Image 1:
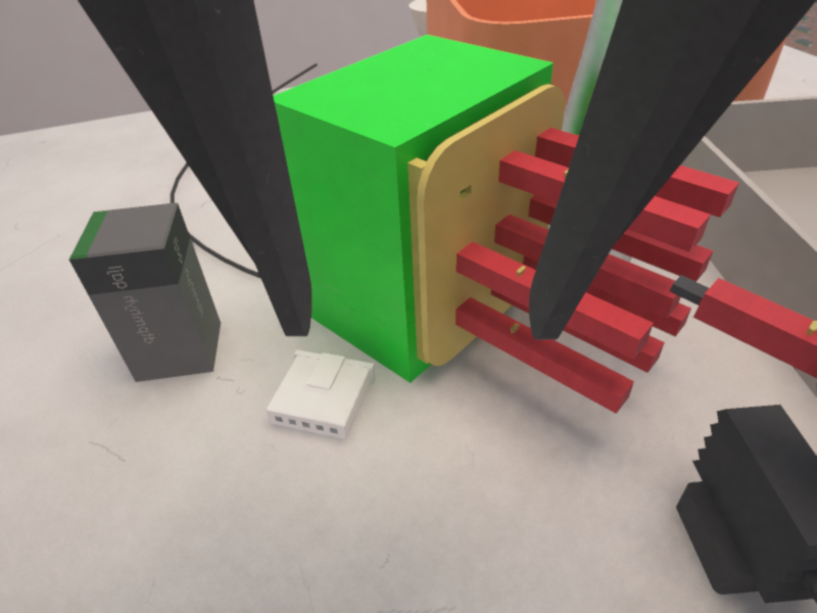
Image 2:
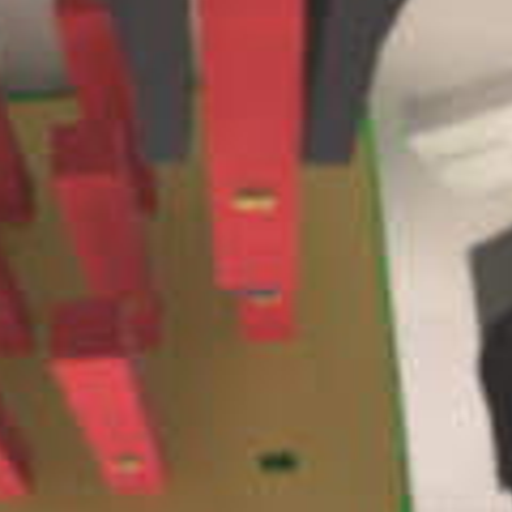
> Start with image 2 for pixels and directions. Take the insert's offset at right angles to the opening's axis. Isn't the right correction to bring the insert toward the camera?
Yes
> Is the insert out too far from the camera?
Yes
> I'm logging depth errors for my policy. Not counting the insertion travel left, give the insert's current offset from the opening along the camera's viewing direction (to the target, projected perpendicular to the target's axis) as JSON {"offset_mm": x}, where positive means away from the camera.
{"offset_mm": 2.4}
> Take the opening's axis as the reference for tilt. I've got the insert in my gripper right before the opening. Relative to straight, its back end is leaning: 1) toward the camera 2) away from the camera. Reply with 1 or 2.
2
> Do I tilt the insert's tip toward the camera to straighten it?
No.
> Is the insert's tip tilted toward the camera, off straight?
Yes.
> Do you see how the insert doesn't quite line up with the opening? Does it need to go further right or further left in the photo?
It needs to go further right.
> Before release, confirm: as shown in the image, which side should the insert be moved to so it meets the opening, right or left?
Right
